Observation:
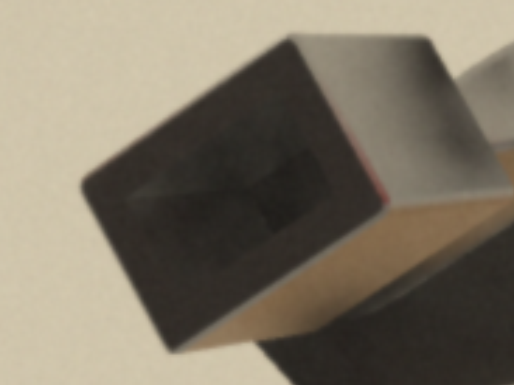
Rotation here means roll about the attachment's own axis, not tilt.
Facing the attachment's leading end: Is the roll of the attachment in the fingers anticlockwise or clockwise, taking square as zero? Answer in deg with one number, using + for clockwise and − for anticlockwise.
14
